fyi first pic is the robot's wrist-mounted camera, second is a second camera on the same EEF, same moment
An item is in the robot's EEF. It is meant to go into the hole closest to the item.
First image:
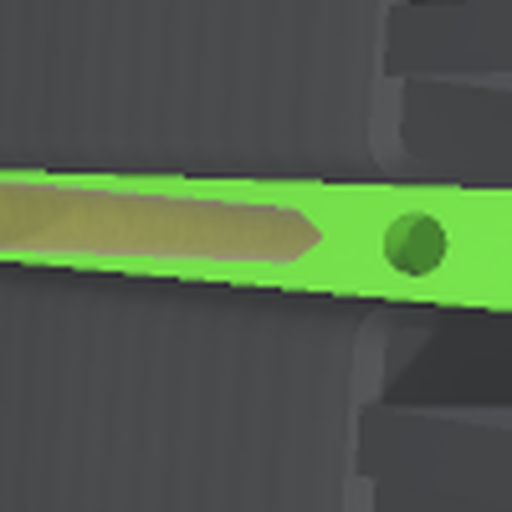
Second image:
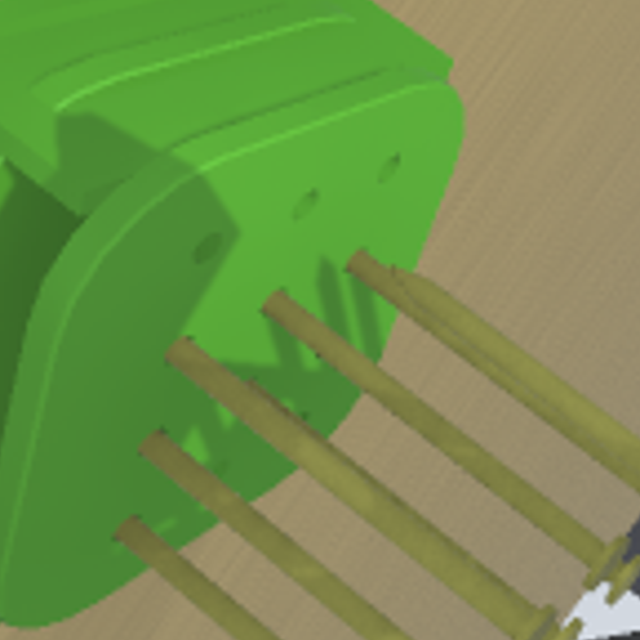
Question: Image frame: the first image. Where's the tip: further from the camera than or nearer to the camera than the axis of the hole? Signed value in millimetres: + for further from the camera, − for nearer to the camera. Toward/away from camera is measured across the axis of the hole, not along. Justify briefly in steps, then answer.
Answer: The first image: tip at (319, 237), hole at (414, 244)
The second image: tip at (389, 266), hole at (305, 205)
Let g be the gap along the axis, d the offset away from the first image's camera, and s the offset downward in the first image
s ≈ 0.0 mm
In the first image it looks 5.2 mm out along the axis: 0.36 g + 0.93 d = 5.2
In the second image it looks 11.1 mm out along the axis: 0.9 g + 0.42 d - 0.13 s = 11.1
Solving: g = 11.9 mm, d = 1.0 mm
=> 1.0
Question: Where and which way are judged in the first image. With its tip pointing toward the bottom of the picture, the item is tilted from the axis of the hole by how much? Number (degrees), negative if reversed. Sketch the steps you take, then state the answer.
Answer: Tip at (319, 237)
30 mm back along its center line: (52, 219)
If it were straight, that would be at (52, 219)
The difference has a component of 0.0 px toward the bottom of the picture
At about 20.92 px/mm, that's 0.0 / 20.92 = 0.0 mm
Its tail end leans asin(0.0 / 30) = 0° that way
=> 0
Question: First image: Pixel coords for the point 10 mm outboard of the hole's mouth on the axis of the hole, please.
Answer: (349, 239)
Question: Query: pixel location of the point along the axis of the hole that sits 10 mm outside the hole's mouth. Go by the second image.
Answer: (372, 256)
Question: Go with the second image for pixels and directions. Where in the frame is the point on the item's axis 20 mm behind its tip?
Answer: (528, 371)
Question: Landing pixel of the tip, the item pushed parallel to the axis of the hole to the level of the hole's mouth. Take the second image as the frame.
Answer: (310, 206)
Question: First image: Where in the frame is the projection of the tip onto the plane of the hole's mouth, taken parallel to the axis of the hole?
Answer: (398, 242)
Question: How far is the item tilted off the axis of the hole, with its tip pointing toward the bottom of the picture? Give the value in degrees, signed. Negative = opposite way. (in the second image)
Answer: 0
